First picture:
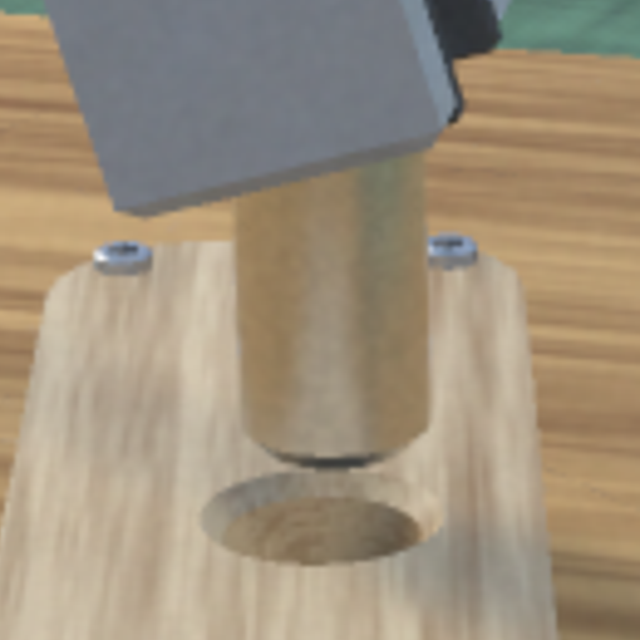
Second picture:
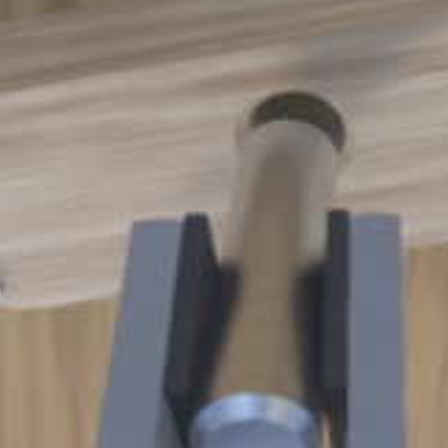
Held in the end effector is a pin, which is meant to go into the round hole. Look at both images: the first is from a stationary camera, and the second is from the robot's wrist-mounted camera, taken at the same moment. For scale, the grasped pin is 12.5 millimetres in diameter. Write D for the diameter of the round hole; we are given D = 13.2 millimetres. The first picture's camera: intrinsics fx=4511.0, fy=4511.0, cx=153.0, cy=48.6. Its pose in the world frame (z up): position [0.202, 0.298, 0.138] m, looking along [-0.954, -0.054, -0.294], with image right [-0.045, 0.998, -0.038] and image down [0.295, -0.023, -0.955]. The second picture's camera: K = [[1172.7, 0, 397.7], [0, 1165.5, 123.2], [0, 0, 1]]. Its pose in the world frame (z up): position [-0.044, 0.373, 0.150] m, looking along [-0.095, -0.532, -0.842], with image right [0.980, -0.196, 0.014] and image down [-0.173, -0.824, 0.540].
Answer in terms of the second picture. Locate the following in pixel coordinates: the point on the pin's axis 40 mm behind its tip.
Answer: (263, 382)

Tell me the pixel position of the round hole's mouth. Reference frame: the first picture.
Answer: (321, 515)

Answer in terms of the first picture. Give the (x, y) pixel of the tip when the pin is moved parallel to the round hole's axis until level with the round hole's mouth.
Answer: (338, 514)

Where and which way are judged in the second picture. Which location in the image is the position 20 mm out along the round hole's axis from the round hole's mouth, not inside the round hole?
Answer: (285, 233)

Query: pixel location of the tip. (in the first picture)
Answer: (336, 442)

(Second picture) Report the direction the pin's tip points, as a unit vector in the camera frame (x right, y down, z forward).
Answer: [-0.01, -0.54, 0.84]

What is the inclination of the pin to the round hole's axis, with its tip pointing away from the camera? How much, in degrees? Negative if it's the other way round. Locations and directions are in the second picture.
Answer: 0

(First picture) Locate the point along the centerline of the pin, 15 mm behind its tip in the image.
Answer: (329, 225)

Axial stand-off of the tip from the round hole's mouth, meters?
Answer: 0.0051 m

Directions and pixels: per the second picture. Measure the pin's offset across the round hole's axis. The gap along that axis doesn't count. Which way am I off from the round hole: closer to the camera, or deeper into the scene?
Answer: Closer to the camera.

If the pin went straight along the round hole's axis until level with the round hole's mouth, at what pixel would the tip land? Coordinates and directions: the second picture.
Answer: (291, 132)

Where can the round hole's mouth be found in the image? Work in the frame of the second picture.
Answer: (295, 139)

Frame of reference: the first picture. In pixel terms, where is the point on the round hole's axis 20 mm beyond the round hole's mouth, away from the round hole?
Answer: (313, 227)

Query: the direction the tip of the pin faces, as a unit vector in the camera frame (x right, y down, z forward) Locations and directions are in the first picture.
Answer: [0.04, 0.96, 0.29]

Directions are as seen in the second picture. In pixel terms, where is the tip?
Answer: (289, 154)
